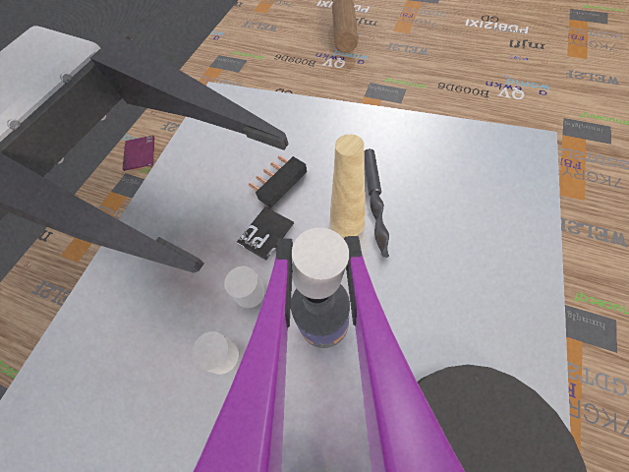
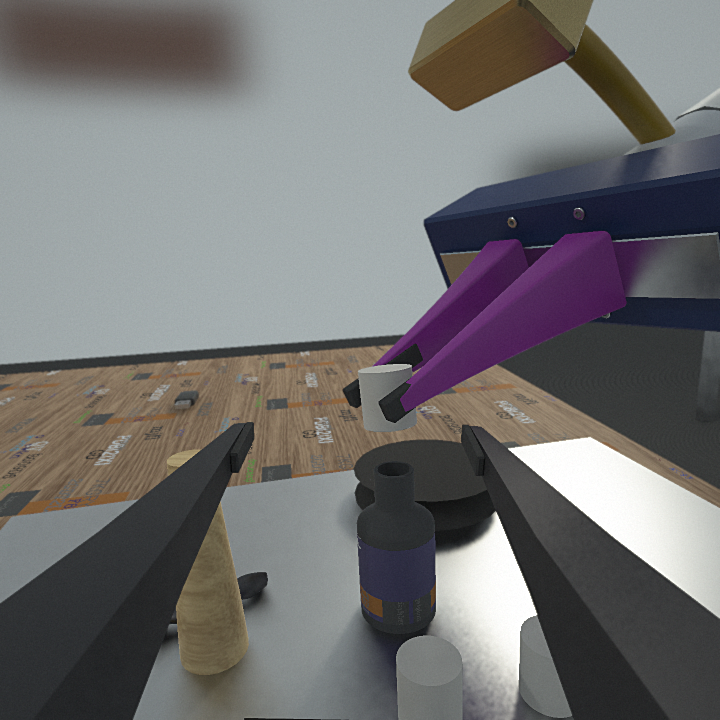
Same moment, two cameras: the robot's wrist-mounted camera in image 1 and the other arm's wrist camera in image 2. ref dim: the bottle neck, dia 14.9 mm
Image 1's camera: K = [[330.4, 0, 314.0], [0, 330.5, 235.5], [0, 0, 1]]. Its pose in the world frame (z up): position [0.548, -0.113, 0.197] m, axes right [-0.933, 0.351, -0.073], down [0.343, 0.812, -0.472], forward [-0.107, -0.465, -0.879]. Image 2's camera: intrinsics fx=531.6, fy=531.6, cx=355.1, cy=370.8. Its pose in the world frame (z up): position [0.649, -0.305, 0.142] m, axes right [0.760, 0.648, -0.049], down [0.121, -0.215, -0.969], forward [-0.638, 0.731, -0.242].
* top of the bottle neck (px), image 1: (317,289)
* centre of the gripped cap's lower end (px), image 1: (317,275)
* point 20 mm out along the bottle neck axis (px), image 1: (313,272)
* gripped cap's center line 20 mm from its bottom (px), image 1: (320,253)
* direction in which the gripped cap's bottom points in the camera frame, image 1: [-0.05, 0.47, 0.88]
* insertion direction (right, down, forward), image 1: [0.07, 0.47, 0.88]
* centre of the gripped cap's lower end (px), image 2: (390,425)
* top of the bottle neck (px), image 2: (393,469)
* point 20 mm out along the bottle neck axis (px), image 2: (391,417)
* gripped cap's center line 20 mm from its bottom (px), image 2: (384,370)
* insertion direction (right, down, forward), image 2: [0.05, 0.97, 0.24]
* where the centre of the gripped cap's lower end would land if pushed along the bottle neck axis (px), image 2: (392,468)
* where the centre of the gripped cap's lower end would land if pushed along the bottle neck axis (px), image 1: (319,289)

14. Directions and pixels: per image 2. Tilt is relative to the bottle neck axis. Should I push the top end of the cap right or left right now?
Right

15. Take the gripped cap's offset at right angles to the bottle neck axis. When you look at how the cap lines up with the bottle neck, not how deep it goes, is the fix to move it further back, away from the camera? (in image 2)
No

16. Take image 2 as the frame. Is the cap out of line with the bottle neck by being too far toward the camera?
No

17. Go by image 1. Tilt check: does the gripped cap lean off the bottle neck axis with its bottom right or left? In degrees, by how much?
left, 7 deg

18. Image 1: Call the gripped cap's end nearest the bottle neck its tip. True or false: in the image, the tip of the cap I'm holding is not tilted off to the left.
False
